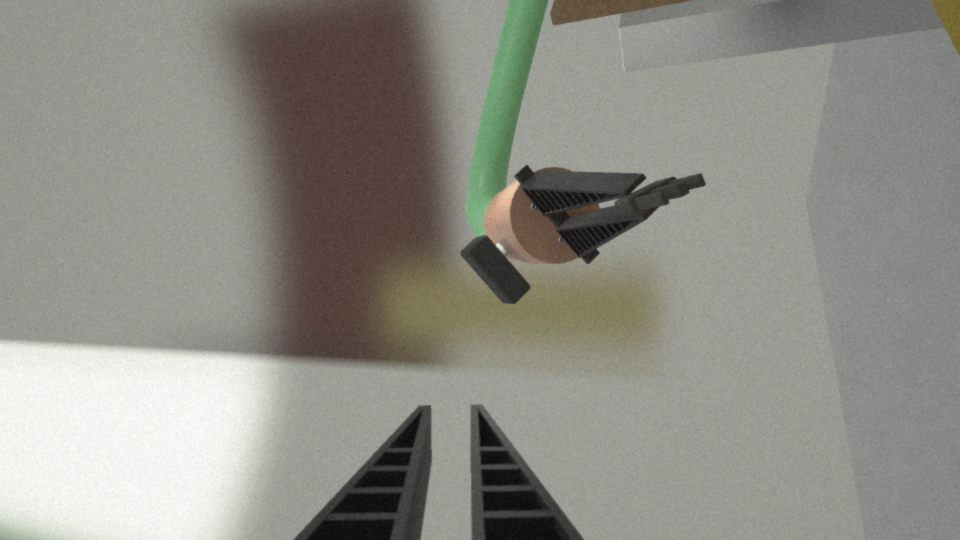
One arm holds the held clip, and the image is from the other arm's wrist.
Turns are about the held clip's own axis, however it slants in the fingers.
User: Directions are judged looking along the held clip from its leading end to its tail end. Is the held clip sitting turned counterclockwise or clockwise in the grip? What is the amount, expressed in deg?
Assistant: clockwise, 16.9°
